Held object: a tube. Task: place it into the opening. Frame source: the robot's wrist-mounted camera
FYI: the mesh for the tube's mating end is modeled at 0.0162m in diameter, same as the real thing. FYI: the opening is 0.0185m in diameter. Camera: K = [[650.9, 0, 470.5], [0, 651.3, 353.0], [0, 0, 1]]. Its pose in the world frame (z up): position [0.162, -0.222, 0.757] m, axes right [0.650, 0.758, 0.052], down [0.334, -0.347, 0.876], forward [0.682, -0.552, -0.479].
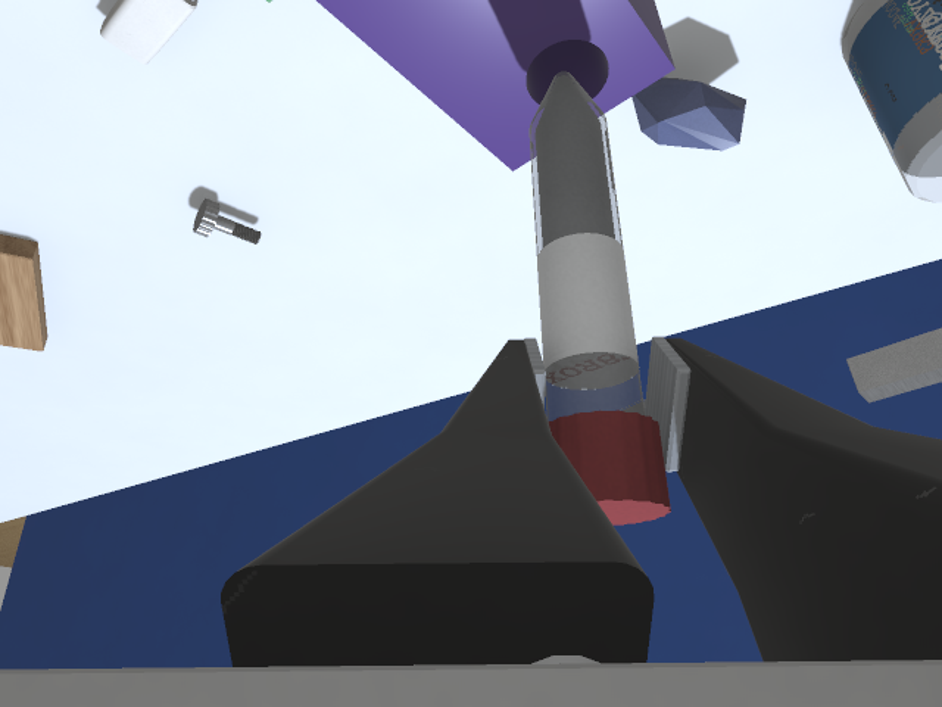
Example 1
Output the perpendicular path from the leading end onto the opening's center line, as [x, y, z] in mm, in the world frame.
[2.2, 0.1, 0.0]
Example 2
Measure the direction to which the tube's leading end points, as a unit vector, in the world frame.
[-0.02, 0.07, -1.00]
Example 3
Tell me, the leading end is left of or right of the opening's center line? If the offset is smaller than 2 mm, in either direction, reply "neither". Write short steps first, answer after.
Leading end at [562, 79], opening at [567, 76]
Gap along the axis ≈ 2.7 mm
Pushed straight in, it lands at [561, 70]
Its miss has a component of 4.6 px left
Scale that way ≈ 4.61 px/mm
Offset = 4.6 / 4.61 = 1.0 mm
Answer: neither
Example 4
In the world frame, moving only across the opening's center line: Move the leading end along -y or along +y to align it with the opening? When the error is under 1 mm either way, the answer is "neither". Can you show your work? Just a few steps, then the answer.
Move right ≈ 1.0 mm, along [0.42, 0.91, 0.00]
Move farther from the camera ≈ 1.9 mm, along [0.91, -0.42, 0.00]
y: 1.0 × 0.91 + 1.9 × -0.42 = 0.1 mm
Answer: neither
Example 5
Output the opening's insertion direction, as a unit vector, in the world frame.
[0.00, 0.00, -1.00]
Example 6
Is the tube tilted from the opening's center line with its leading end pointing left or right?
right
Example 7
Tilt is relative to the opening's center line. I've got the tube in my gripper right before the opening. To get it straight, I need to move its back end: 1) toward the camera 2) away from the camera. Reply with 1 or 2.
1
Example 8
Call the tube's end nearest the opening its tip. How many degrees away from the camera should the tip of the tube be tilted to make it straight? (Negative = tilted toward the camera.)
3°
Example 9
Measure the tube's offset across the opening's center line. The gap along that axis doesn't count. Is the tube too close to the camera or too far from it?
Too close
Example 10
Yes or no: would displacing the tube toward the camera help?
No
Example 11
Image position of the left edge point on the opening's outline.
[526, 87]
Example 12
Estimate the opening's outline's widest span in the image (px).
85
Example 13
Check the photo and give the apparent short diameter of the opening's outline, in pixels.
67
